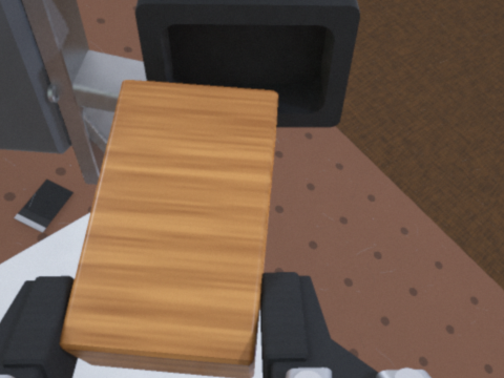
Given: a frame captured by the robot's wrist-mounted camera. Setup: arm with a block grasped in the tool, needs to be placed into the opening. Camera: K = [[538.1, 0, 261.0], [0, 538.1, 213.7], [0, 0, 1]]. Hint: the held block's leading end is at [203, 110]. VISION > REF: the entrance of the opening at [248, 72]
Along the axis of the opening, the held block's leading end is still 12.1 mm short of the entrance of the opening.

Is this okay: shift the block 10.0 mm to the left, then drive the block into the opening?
Not yet. That move goes the wrong way. Swing the block's tail end 6 degrees to the right and 14 degrees toward the viewer, pivoting on its tip. Shift the block 10.0 mm to the right. Then guide it straight in.
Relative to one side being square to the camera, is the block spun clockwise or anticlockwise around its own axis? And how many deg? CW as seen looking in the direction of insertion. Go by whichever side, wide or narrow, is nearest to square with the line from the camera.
anticlockwise, 10 degrees
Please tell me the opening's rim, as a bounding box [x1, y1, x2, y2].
[158, 23, 337, 113]
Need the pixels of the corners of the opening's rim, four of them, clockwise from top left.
[158, 23], [337, 25], [323, 113], [170, 113]
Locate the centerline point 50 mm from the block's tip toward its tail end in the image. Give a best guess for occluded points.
[168, 331]
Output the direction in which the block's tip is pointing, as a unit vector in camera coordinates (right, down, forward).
[0.09, -0.91, 0.41]
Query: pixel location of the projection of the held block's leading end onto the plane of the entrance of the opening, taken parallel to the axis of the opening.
[205, 76]
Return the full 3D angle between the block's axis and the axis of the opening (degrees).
15 degrees
